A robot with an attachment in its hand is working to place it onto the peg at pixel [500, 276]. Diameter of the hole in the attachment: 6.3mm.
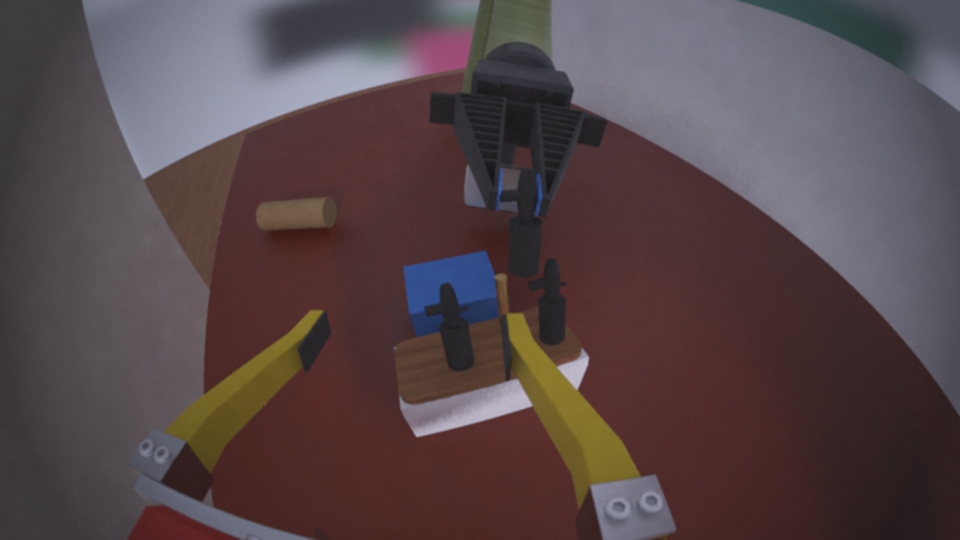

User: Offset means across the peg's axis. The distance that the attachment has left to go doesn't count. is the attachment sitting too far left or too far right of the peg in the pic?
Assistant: too far right
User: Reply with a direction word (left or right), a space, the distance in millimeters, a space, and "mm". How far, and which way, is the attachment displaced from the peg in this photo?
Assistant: right 10.8 mm
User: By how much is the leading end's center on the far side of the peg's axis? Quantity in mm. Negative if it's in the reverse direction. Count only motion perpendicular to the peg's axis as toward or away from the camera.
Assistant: 1.4
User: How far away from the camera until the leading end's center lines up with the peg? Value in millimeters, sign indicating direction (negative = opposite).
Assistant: -1.4
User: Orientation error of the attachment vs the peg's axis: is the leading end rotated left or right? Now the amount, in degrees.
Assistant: left, 6.2°
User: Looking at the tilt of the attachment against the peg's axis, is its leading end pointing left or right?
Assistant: left
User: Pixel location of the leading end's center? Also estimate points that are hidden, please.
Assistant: (523, 270)
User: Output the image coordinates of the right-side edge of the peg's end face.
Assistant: (506, 276)
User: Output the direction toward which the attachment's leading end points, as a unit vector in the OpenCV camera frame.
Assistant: [0.01, 0.88, 0.48]
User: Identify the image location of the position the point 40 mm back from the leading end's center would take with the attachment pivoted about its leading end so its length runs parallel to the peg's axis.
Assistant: (517, 187)
